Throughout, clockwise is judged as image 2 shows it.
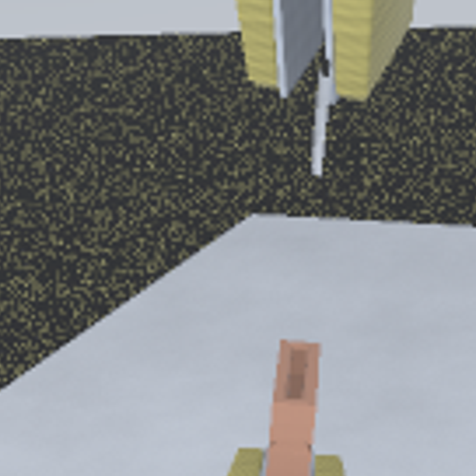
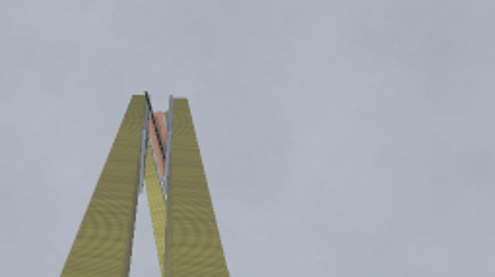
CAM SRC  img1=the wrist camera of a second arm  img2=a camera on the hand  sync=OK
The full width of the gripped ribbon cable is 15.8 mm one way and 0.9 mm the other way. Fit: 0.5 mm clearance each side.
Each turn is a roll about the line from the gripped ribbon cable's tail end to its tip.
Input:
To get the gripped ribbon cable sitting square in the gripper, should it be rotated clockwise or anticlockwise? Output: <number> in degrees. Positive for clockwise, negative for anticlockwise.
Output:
20.2
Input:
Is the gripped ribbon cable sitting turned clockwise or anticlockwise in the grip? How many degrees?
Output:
anticlockwise, 20.2°
